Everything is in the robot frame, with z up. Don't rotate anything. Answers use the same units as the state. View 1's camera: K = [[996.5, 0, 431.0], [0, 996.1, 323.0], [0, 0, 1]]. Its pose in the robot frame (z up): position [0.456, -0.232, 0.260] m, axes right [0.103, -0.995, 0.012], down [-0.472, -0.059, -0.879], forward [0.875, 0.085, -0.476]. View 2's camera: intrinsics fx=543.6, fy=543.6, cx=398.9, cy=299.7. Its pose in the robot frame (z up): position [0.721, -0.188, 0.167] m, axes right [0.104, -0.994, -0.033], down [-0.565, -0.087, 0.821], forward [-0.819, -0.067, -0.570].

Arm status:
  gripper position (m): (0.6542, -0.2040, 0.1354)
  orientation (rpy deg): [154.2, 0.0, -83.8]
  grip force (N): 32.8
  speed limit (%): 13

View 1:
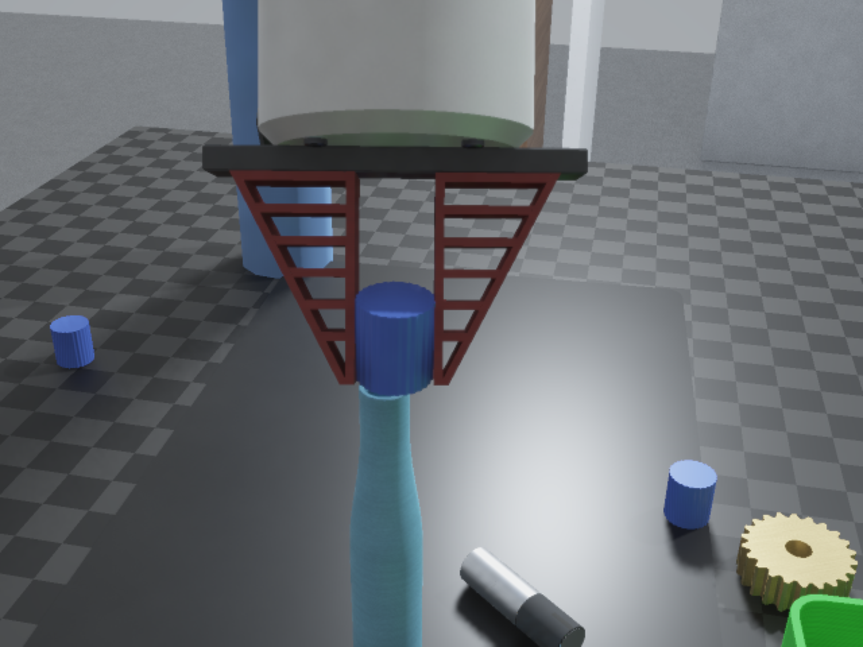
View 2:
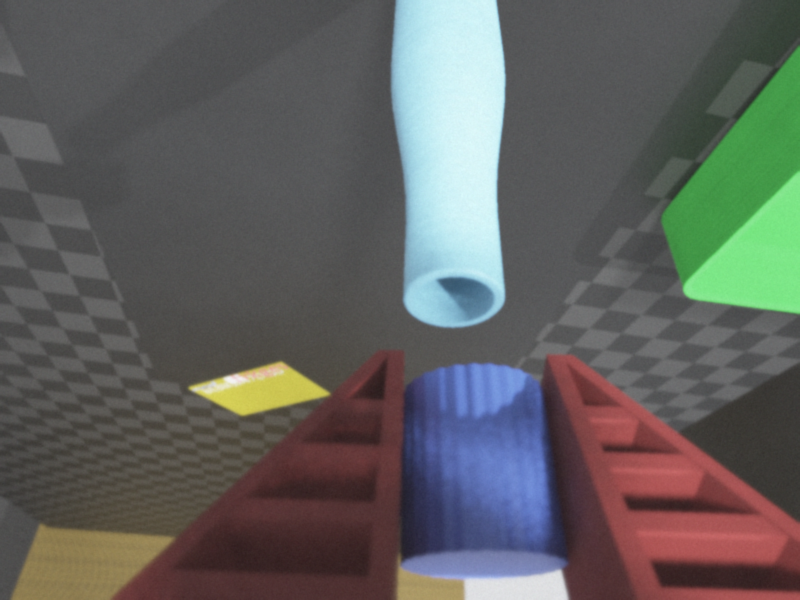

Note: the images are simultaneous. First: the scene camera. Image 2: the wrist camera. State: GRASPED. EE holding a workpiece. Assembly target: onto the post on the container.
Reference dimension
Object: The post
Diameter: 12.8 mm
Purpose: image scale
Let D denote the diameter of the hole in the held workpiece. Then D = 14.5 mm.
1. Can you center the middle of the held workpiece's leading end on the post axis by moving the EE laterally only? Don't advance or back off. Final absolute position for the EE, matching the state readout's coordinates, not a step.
(0.6632, -0.2002, 0.1354)

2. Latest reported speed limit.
13%
